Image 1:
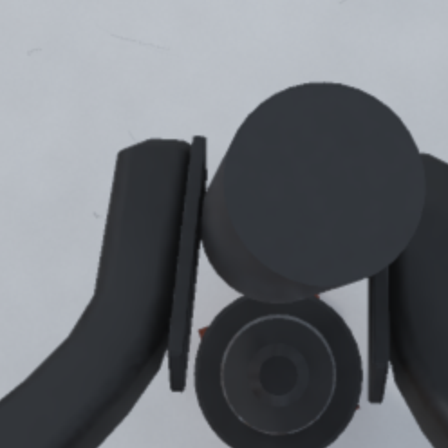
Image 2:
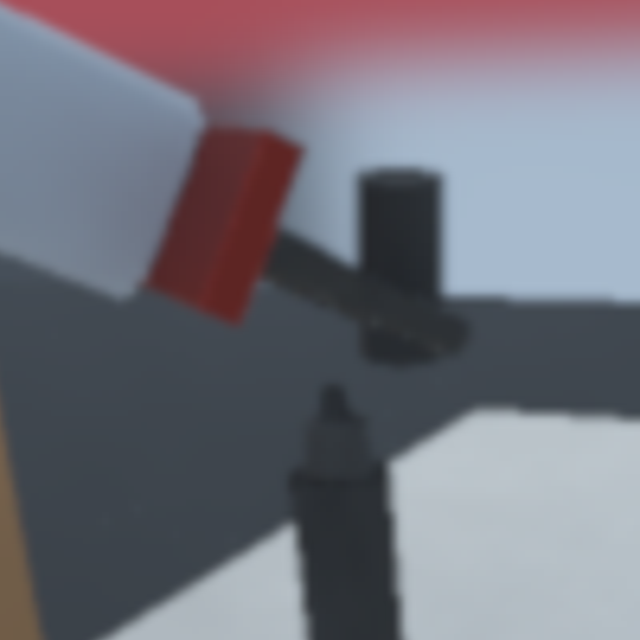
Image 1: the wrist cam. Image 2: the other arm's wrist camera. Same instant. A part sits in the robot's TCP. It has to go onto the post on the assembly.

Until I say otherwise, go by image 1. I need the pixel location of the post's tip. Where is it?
[278, 375]
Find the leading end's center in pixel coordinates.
[276, 223]
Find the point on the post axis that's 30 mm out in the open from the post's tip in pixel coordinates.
[278, 379]
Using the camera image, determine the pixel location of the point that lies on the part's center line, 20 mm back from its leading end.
[303, 200]
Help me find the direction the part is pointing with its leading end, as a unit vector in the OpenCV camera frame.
[-0.11, 0.27, 0.96]
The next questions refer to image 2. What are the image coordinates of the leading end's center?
[402, 353]
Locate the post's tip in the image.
[332, 387]
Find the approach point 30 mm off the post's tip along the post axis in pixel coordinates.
[316, 219]
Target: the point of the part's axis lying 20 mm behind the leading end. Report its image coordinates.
[400, 247]
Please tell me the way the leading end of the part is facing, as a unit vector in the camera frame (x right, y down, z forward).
[-0.02, 0.89, 0.46]
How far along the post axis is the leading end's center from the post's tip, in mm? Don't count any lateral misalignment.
4 mm
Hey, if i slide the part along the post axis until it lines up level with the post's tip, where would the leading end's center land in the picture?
[403, 374]
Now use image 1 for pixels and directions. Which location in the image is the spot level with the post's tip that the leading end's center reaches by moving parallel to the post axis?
[277, 227]
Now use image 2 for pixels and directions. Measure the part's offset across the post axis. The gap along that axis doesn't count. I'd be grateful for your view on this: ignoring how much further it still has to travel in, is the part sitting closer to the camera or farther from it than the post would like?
farther
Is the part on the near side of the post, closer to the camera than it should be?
No
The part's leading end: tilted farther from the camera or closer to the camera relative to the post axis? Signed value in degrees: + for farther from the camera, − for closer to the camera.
6
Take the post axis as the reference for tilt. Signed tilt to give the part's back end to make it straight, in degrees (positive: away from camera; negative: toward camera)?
+6°
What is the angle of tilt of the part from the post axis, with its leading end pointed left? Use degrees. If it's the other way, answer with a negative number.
3
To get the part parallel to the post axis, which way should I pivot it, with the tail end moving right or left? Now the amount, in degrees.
3° left
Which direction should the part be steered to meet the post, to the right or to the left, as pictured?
It should be steered to the left.
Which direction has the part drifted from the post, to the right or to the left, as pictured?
It has drifted to the right.
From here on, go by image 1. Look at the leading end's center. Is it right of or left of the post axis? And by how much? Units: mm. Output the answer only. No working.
0 mm
